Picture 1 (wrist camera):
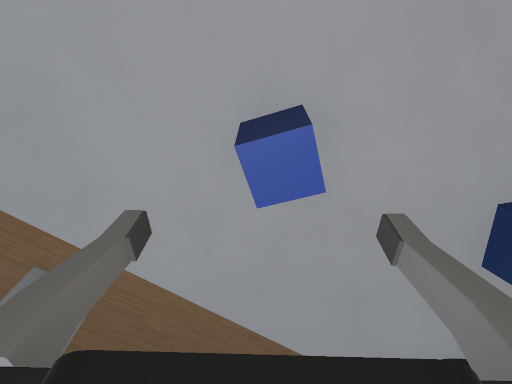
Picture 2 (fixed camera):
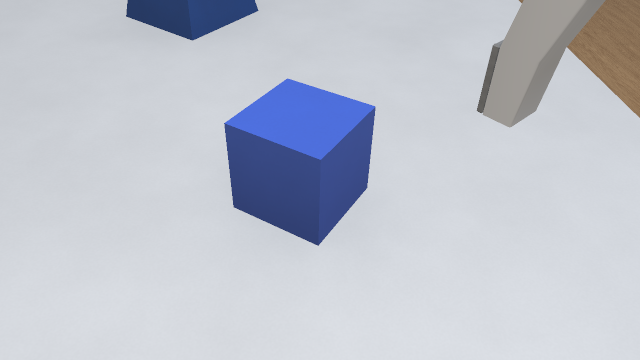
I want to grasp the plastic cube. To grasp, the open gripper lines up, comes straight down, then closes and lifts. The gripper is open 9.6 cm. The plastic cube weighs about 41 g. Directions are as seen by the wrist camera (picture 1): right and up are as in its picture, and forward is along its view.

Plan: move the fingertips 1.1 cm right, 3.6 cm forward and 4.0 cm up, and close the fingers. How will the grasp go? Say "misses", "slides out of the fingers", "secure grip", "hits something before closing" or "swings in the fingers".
secure grip

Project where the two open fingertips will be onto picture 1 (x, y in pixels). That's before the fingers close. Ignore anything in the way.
(194, 143) and (368, 144)

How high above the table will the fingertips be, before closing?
0.9 cm

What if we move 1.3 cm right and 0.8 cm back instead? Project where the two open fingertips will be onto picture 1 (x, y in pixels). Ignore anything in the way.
(174, 224) and (422, 227)

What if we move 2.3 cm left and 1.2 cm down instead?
(95, 249) and (323, 253)

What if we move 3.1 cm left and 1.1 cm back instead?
(56, 225) and (309, 228)

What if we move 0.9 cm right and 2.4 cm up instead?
(171, 164) and (401, 166)

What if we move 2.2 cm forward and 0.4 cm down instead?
(166, 224) and (358, 227)

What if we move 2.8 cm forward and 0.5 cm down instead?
(170, 224) and (353, 227)

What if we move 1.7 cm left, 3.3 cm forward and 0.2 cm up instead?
(142, 212) and (319, 214)

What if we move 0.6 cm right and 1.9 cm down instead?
(162, 265) and (392, 269)
